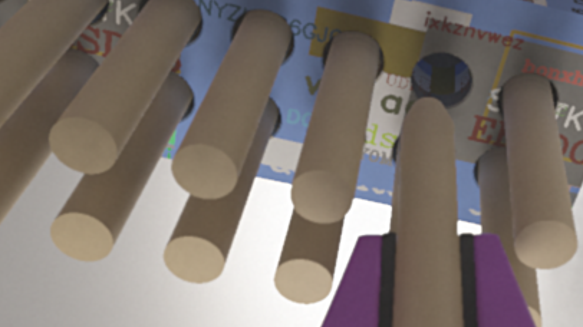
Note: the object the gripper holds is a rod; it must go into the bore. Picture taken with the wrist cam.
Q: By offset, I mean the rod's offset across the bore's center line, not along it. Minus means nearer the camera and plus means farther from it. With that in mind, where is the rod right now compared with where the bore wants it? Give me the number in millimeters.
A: +1.4 mm

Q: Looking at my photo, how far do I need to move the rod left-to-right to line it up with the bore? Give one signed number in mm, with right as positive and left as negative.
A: +1.9 mm

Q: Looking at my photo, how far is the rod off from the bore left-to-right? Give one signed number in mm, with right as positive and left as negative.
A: -1.9 mm

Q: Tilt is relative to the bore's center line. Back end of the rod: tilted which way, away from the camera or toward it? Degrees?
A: Away from the camera, 4°

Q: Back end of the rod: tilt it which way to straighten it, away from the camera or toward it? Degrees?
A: Toward the camera, 4°

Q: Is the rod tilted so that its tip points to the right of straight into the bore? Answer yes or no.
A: no

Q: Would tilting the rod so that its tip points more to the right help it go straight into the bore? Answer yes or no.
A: yes

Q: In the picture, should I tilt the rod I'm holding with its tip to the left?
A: No
